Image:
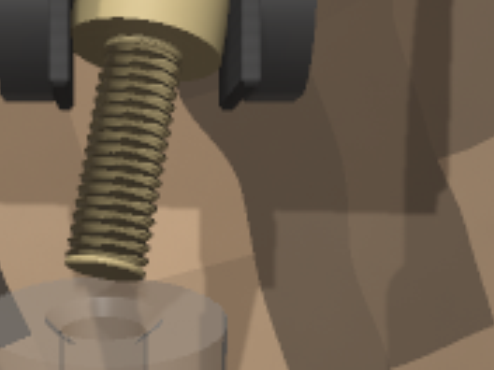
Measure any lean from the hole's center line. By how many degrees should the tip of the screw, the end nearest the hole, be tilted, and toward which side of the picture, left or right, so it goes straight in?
10° to the right
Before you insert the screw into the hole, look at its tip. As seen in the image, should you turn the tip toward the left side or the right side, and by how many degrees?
The right side, 10 degrees
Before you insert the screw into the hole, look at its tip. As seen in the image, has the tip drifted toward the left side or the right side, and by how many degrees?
The left side, 10 degrees
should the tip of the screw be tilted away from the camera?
yes
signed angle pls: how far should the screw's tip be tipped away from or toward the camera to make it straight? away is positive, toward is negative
+31°
